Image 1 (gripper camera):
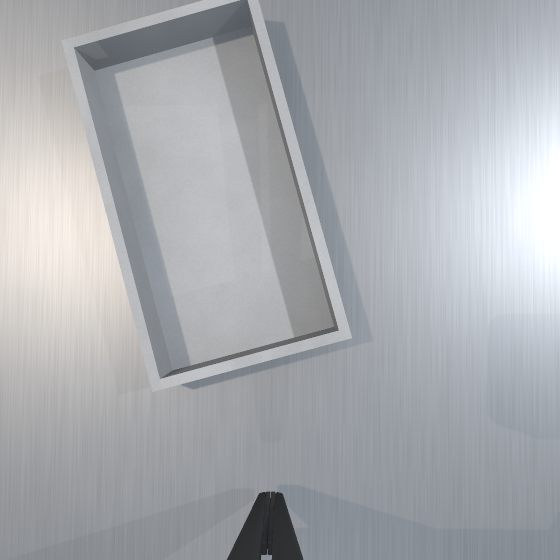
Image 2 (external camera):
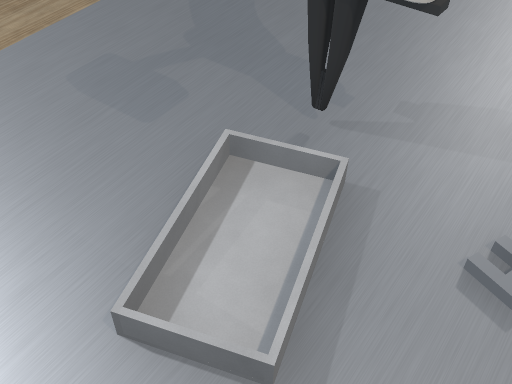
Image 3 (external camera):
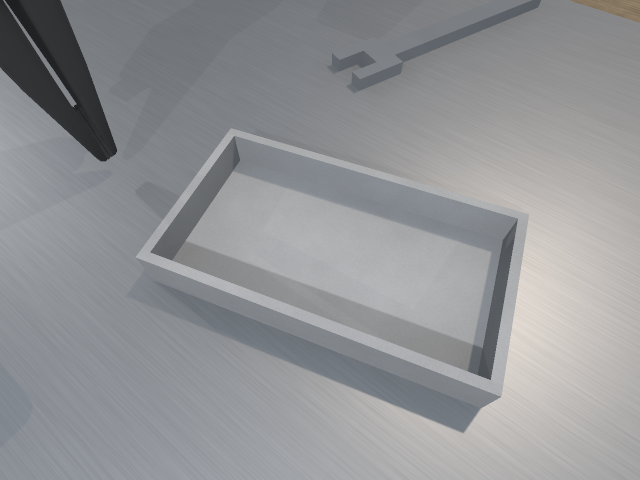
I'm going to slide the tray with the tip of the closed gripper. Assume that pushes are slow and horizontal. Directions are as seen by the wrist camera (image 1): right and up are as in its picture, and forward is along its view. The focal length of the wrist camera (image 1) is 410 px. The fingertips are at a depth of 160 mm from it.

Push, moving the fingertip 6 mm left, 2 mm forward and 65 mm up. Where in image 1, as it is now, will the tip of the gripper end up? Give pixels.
(254, 328)

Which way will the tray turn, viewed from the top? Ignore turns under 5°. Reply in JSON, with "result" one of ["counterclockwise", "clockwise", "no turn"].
{"result": "no turn"}
